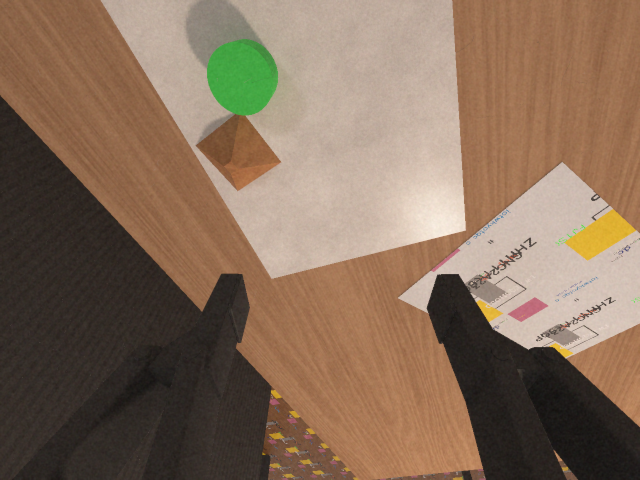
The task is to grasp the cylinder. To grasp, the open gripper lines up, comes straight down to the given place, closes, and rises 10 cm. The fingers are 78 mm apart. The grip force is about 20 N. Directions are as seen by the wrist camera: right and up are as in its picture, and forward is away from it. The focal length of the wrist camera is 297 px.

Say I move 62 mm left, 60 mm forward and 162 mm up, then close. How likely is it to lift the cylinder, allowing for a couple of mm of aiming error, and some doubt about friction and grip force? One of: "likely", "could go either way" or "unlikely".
unlikely

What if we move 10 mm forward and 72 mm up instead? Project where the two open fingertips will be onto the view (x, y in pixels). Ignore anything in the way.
[252, 129] and [423, 128]

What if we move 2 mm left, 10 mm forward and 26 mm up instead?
[247, 230] and [418, 230]

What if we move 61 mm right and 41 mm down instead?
[391, 387] and [577, 388]

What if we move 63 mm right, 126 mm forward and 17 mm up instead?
[357, 245] and [449, 245]

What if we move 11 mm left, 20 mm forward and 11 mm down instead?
[234, 305] and [393, 306]

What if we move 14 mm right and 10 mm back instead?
[276, 295] and [477, 295]

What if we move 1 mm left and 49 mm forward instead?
[265, 276] and [398, 277]
